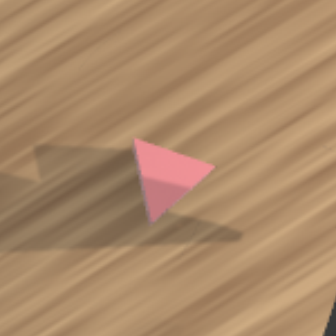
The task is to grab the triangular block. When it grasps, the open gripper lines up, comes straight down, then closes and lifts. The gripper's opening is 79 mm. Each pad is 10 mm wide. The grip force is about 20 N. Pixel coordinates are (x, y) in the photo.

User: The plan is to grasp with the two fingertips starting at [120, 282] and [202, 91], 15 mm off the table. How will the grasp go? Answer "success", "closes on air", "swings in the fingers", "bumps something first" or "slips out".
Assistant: success
